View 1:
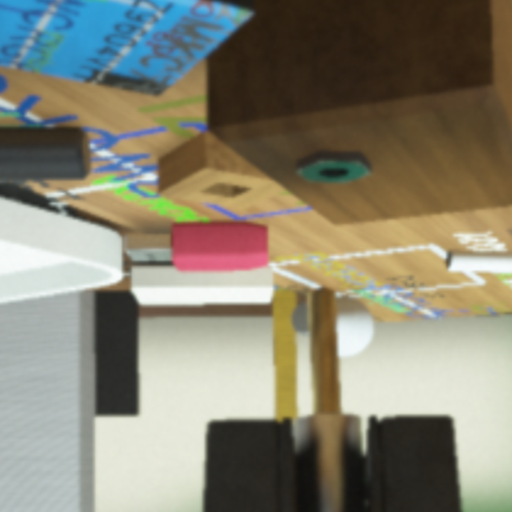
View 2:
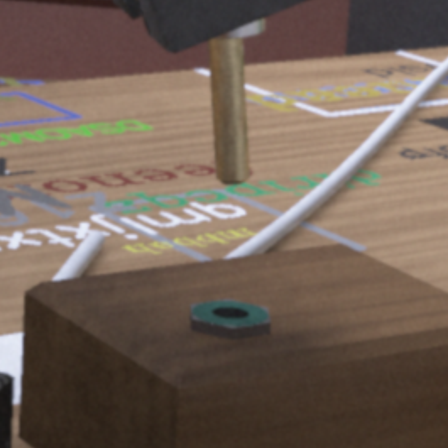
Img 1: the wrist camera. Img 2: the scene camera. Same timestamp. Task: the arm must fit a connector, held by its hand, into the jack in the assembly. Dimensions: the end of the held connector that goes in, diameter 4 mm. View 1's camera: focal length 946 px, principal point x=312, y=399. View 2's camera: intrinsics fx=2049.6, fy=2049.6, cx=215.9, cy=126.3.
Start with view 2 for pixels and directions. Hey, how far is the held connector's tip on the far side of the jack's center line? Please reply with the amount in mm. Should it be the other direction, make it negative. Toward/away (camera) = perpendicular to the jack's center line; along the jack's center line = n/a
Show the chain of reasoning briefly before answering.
View 2: tip at x=233, y=182, jack at x=230, y=313
View 1: tip at x=321, y=290, jack at x=334, y=172
Let g be the gap along the axis, d the offset away from view 2's camera, and s the offset to the right in view 2
s ≈ -0.7 mm
In view 2 it looks 15.2 mm out along the axis: 0.95 g + 0.32 d = 15.2
In view 1 it looks -2.1 mm across the axis (right is positive): 0.96 d - 0.28 s = -2.1
Solving: g = 16.8 mm, d = -2.4 mm
Answer: -2.4
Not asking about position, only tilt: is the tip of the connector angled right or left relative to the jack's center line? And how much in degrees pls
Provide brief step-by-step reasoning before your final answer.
Tip at x=233, y=182
10 mm back along its center line: x=228, y=98
If it were straight, that would be at x=238, y=98
The difference has a component of 10.3 px left
At about 8.65 px/mm, that's 10.3 / 8.65 = 1.2 mm
Its back end leans asin(1.2 / 10) = 7° that way, so its tip points right
Answer: 7 degrees right
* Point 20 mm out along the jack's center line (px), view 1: x=337, y=313
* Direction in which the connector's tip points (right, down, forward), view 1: [-0.04, -0.98, 0.19]
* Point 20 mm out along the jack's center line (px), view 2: x=241, y=151
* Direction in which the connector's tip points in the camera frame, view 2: [0.06, 0.97, 0.24]
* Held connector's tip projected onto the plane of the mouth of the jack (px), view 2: x=224, y=319
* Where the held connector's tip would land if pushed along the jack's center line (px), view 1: x=319, y=169
